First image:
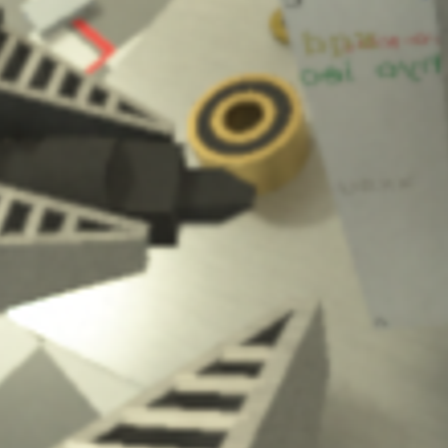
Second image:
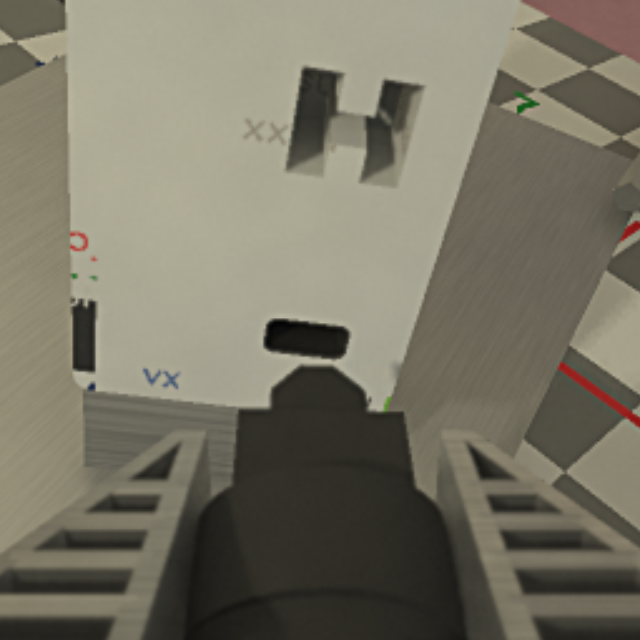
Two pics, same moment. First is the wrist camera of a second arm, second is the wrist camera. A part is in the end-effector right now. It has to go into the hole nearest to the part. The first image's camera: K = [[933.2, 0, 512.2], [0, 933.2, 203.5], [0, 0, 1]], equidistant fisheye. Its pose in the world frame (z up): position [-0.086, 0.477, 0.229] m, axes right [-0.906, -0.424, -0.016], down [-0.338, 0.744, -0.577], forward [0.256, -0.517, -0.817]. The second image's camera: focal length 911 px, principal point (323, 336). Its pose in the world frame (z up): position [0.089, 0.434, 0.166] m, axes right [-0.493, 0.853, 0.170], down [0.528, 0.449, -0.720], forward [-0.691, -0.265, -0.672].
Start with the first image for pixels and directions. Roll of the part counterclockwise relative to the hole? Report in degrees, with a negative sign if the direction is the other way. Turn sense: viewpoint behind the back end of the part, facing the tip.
+7

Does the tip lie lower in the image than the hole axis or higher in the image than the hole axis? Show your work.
Tip at (254, 197), hole at (362, 227)
Gap along the axis ≈ 20.3 mm
Pushed straight in, it lands at (353, 189)
Its miss has a component of 39.2 px up in the image
Scale that way ≈ 4.88 px/mm
Offset = 39.2 / 4.88 = 8.0 mm
Final answer: higher

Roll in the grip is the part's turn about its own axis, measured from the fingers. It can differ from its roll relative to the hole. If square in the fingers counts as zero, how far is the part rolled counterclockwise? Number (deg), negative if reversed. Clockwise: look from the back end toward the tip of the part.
-3

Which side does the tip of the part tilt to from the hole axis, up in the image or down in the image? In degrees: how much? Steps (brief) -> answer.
Tip at (254, 197)
50 mm back along its center line: (21, 190)
If it were straight, that would be at (35, 216)
The difference has a component of 25.4 px up in the image
At about 4.76 px/mm, that's 25.4 / 4.76 = 5.3 mm
Its back end leans asin(5.3 / 50) = 6° that way, so its tip points down in the image
Final answer: down, 6°

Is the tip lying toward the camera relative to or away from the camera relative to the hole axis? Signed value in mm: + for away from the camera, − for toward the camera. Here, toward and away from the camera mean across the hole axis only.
-10.4

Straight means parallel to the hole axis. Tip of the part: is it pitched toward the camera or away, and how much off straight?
Away, 8°

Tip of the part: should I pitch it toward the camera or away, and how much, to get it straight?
Toward, 8°
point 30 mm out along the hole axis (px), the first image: (225, 238)
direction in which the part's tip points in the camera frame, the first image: [0.98, 0.03, 0.18]
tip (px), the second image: (316, 372)
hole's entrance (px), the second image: (306, 339)
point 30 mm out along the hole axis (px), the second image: (303, 491)
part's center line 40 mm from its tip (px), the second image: (325, 612)
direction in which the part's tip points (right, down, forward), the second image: [-0.03, -0.54, 0.84]
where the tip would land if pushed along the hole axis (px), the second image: (317, 275)

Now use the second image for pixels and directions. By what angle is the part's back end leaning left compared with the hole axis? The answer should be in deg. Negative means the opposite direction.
-1
